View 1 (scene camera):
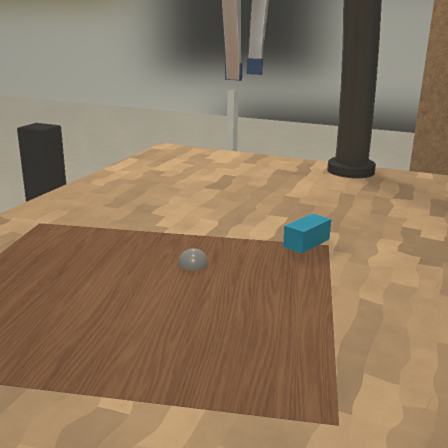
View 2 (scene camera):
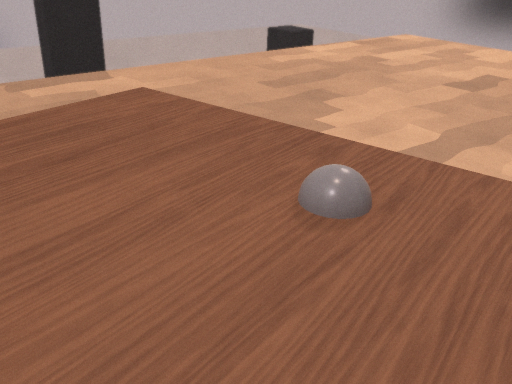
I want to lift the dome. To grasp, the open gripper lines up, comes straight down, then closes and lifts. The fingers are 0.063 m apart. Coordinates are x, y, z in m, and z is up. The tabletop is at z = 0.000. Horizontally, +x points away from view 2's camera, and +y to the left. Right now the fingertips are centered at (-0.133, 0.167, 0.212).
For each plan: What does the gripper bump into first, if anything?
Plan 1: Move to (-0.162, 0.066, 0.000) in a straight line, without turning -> The block
